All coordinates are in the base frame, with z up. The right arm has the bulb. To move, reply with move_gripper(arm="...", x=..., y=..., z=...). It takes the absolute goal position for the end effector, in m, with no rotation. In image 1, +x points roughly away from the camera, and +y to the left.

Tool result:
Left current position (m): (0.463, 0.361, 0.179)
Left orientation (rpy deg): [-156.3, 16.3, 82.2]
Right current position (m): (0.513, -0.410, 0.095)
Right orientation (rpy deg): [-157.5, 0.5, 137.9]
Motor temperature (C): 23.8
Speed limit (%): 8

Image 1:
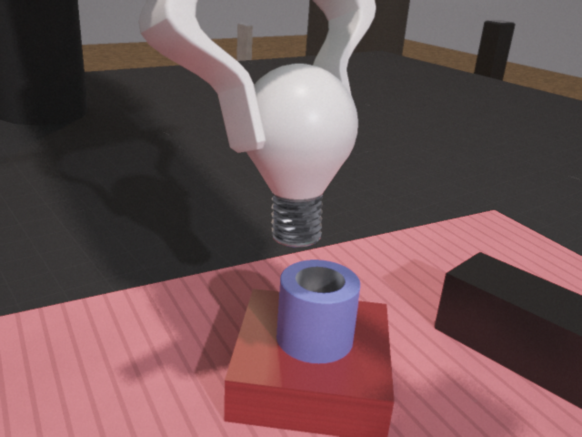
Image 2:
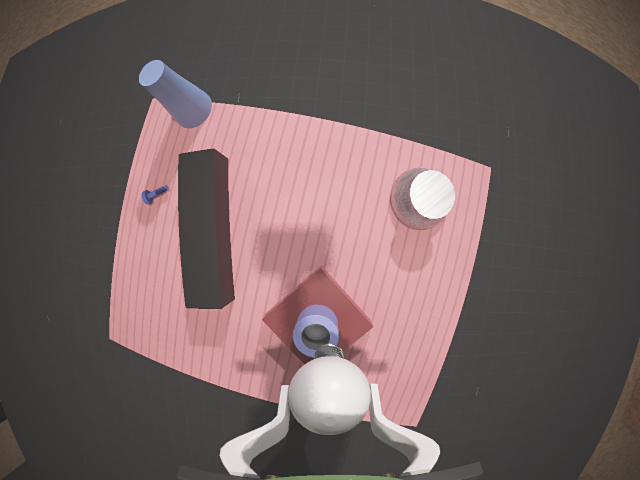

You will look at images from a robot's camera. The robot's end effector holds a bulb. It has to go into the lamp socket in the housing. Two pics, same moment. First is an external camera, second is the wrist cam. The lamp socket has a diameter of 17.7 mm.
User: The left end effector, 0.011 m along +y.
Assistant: move_gripper(arm="left", x=0.463, y=0.372, z=0.179)
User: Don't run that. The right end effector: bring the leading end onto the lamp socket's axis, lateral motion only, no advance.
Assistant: move_gripper(arm="right", x=0.515, y=-0.420, z=0.095)
